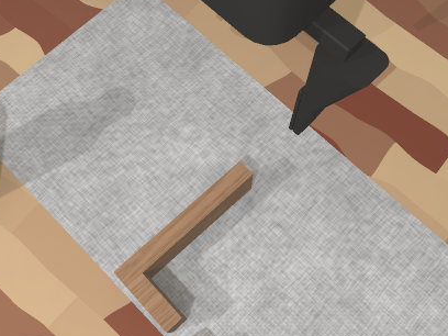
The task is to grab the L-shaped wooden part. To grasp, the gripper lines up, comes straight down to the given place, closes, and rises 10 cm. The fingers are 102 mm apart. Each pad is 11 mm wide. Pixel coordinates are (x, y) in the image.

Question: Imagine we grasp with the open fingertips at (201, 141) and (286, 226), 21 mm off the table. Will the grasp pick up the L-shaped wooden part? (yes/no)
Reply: yes
